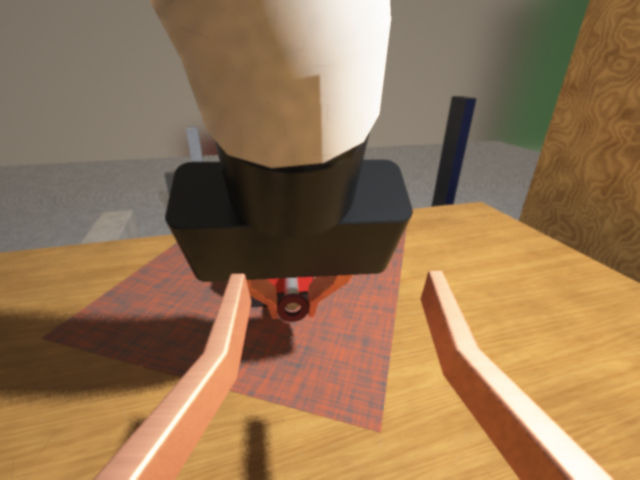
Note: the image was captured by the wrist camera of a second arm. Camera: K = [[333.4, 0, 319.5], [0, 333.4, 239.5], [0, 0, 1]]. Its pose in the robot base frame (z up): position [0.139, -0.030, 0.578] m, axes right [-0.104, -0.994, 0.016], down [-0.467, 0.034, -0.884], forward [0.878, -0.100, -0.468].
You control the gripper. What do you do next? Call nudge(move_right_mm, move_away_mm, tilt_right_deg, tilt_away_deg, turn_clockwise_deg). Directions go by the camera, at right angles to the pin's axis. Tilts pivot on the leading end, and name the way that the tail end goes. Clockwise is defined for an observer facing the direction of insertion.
nudge(-0.4, 0.2, 0, 0, 0)
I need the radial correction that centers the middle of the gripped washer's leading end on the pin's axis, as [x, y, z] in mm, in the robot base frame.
[0.0, 0.4, -0.2]
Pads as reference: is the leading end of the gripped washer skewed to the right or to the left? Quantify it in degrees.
Hard to tell from this view: somewhere between 25° left and 11° right. A closer look or another angle would help.
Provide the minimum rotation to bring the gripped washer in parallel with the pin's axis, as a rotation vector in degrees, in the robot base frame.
[0, 0, 0]
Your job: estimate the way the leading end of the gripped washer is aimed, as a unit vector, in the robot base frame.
[1.00, 0.01, 0.00]
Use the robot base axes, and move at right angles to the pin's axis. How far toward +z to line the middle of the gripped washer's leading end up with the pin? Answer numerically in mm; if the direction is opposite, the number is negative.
-0.2
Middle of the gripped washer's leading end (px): (292, 305)
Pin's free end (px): (292, 305)
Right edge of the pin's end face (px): (297, 305)
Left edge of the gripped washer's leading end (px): (277, 306)
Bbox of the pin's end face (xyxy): [286, 301, 297, 309]
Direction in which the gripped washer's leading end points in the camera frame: [-0.11, -0.47, 0.88]
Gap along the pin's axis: 0.2 mm
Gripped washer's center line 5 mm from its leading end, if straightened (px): (292, 309)
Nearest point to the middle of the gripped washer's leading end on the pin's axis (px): (292, 305)
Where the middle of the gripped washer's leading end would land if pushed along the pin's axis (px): (292, 305)
